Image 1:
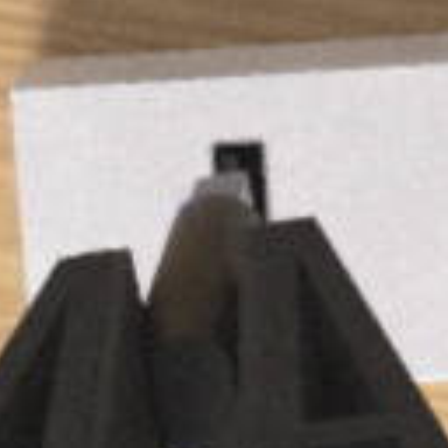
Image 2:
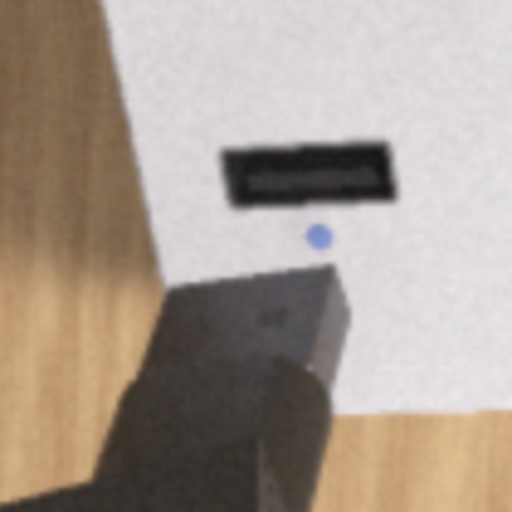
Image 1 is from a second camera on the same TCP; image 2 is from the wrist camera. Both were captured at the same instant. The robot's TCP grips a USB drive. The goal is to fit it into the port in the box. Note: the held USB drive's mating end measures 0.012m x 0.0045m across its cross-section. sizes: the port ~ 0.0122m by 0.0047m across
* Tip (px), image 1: (233, 241)
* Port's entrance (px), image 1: (242, 207)
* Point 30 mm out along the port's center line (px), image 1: (224, 295)
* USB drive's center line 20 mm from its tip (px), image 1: (219, 306)
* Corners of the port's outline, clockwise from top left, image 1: (212, 144), (262, 141), (272, 269), (222, 272)
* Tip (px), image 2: (259, 300)
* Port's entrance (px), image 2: (308, 175)
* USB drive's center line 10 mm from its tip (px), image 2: (232, 389)
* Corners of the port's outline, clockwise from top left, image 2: (220, 151), (386, 142), (396, 199), (232, 206)
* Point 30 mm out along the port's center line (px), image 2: (232, 429)
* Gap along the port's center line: 15.8 mm
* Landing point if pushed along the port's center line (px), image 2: (298, 175)
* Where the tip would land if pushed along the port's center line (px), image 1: (242, 199)
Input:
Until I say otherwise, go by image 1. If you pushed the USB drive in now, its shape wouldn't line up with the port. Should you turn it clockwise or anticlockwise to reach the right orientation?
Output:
Turn it clockwise.
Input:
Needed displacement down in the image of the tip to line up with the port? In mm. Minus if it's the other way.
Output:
+0.8
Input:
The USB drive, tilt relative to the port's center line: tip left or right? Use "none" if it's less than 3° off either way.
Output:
none
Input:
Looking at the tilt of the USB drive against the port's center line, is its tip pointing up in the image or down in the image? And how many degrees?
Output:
0°
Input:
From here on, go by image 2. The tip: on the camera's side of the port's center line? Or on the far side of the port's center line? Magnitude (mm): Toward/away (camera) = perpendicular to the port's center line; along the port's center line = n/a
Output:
0.3 mm to the far side
